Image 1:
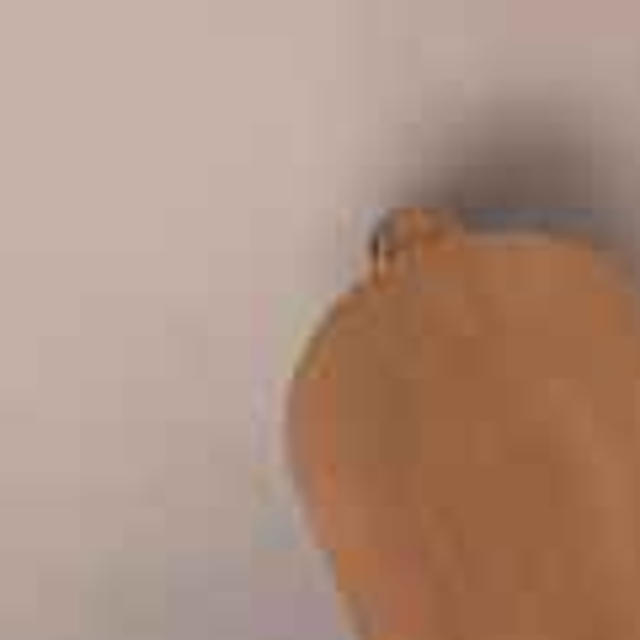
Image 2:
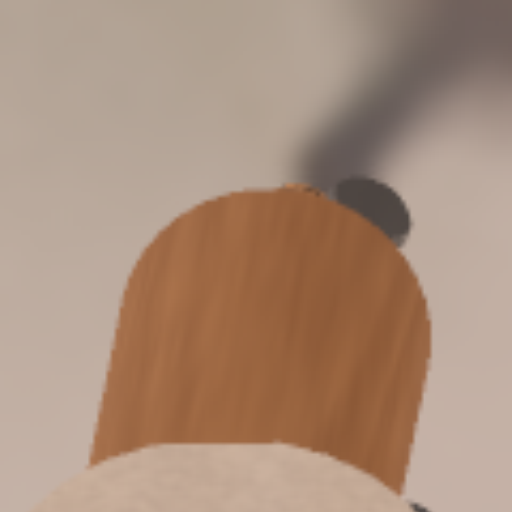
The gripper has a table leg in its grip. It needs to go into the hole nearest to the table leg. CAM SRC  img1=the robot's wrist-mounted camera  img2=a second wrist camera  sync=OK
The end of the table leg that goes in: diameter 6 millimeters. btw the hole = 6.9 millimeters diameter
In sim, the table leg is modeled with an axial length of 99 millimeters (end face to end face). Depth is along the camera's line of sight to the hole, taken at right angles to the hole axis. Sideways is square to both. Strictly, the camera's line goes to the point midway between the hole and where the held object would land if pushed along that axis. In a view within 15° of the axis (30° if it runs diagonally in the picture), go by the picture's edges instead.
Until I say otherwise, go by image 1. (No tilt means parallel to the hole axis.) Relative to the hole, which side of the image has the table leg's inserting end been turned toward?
Left

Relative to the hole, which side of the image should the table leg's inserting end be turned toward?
Right

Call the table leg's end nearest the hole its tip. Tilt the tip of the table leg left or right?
Right

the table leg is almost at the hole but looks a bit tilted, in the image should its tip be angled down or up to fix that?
its tip should be angled down.

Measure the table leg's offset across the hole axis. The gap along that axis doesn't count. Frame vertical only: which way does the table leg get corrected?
Toward the bottom
